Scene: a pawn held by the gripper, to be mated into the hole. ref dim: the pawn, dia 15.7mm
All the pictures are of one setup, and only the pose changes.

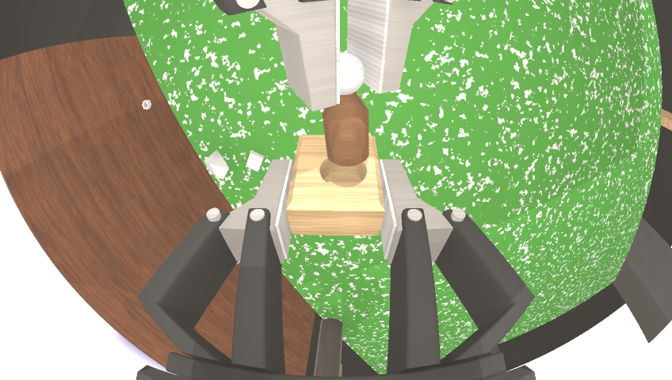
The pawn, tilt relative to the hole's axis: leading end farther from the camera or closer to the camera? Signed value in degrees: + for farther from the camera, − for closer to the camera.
-8
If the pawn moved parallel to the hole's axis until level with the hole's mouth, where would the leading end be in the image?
[347, 162]
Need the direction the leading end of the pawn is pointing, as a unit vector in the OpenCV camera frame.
[0.08, 0.74, 0.67]

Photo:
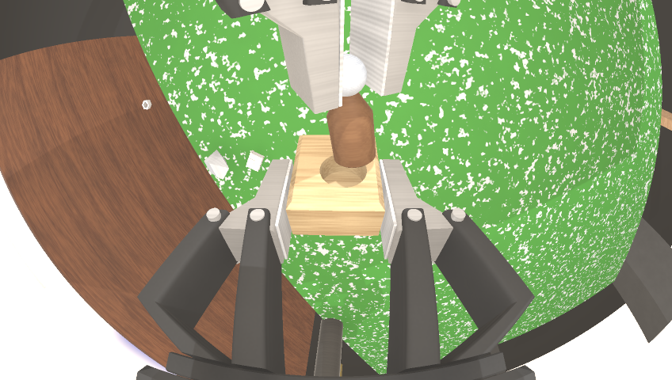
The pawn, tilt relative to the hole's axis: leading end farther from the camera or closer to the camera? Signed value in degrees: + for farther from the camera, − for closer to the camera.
-8
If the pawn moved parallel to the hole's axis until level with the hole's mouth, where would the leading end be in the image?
[354, 163]
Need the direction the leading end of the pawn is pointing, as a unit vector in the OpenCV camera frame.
[0.14, 0.74, 0.66]

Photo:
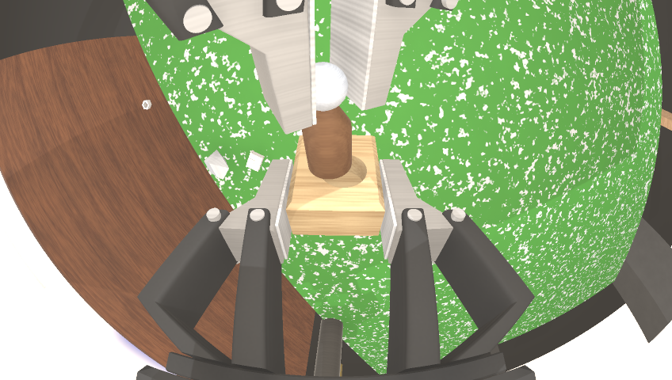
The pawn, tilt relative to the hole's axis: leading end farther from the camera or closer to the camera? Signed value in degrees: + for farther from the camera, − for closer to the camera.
1
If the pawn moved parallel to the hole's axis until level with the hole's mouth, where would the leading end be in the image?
[330, 171]
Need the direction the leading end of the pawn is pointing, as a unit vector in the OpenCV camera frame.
[0.05, 0.62, 0.78]

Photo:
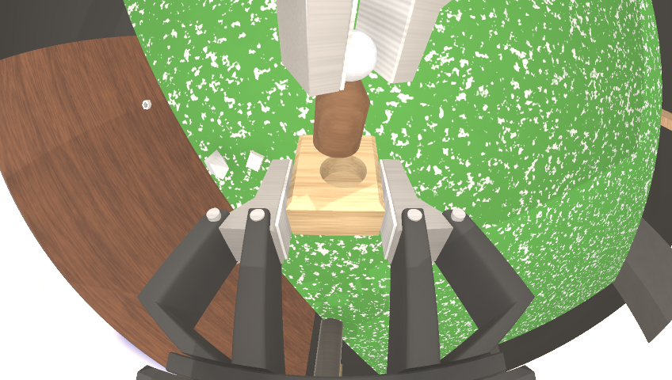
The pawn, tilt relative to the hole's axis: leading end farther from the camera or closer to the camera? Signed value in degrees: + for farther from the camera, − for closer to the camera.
3
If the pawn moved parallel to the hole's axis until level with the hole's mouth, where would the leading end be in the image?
[336, 171]
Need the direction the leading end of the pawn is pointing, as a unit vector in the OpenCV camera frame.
[-0.11, 0.59, 0.80]

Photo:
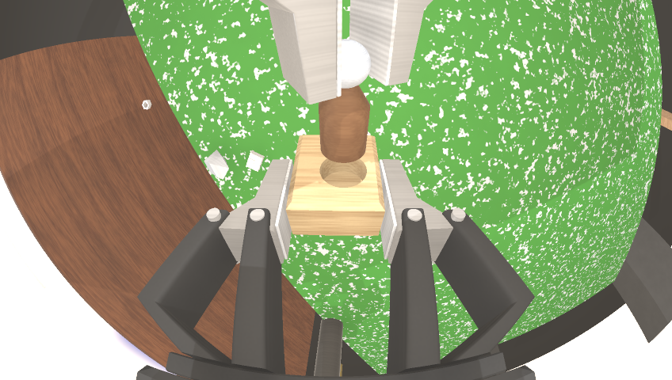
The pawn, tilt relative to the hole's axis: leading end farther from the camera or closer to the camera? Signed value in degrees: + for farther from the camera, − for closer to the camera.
0
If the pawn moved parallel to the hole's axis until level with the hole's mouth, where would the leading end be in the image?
[342, 168]
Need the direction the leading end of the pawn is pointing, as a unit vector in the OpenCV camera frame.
[0.00, 0.64, 0.77]
